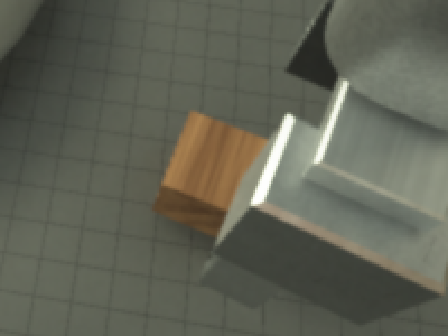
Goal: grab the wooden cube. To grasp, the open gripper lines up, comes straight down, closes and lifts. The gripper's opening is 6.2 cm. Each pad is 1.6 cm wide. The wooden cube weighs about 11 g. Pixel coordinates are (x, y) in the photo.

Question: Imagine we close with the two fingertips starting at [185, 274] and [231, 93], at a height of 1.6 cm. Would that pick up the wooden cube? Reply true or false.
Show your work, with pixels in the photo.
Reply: Way in: clear.
The fingers overlap it by 1.0 cm from their tips.
Width at the pads: 2.6 cm
Once gripped, the pads press on it head-on.
Weight: about 11 g
Center of mass: [209, 177], 0.0 cm horizontally from the middle of where it's gripped
The pads can hold that.
Answer: true
